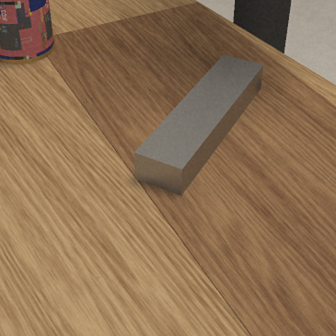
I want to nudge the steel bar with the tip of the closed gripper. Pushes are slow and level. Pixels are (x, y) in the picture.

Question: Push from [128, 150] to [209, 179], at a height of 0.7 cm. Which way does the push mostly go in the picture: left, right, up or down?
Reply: right

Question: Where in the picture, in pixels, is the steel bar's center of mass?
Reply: [205, 116]

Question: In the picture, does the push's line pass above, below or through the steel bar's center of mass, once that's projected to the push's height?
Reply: Below it

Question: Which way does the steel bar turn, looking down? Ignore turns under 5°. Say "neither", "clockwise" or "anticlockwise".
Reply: anticlockwise
